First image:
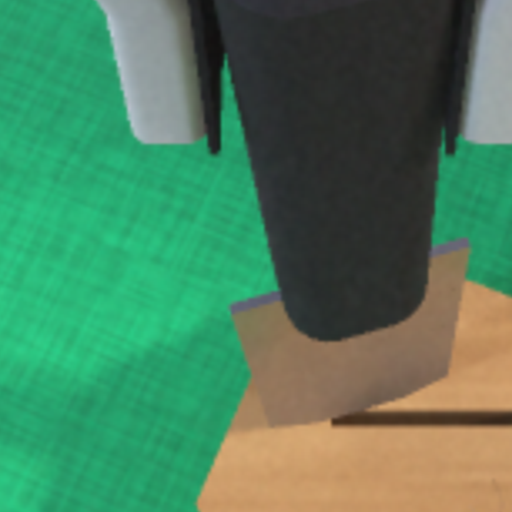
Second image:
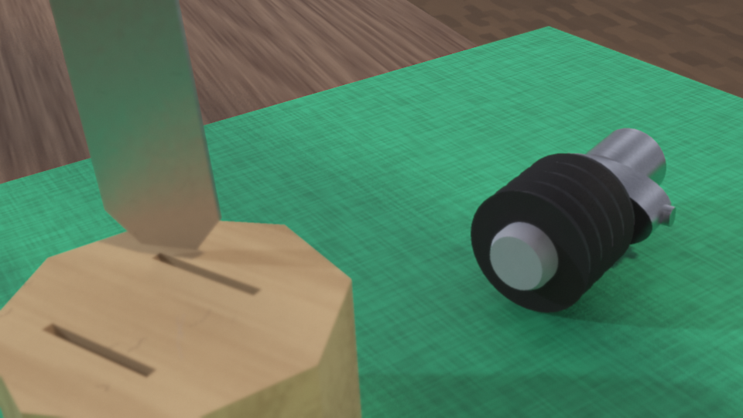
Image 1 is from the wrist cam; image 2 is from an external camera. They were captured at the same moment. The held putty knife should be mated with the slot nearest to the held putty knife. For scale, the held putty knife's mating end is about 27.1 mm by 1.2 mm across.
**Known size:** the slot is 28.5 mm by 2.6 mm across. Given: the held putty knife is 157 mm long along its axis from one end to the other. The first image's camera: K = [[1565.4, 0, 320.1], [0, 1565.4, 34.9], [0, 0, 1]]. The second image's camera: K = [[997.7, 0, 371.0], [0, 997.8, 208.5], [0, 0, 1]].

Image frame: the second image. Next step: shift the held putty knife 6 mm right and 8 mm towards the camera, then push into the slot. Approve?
No. Tilt the held putty knife's top 2.6° right, pivoting on its lower end. Roll it 15.7° clockwise, as seen from its top. Then make that move, and push it straight in.

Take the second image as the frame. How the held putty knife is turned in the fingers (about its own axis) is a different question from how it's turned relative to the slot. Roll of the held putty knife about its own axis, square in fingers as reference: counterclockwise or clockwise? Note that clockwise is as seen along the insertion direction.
Counterclockwise
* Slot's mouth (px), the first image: (425, 418)
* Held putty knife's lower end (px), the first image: (358, 409)
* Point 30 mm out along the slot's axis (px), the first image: (436, 366)
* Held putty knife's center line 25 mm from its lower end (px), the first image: (356, 372)
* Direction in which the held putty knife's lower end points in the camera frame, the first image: [0.04, 0.42, 0.91]
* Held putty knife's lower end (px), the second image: (169, 246)
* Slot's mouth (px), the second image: (205, 273)
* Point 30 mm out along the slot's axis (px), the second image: (184, 143)
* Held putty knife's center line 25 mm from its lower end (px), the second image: (145, 140)
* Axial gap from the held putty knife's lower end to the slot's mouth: 3 mm
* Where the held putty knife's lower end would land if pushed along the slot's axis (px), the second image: (171, 259)
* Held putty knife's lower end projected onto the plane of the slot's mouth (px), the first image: (358, 414)

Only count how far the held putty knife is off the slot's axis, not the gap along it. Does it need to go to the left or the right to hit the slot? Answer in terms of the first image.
right
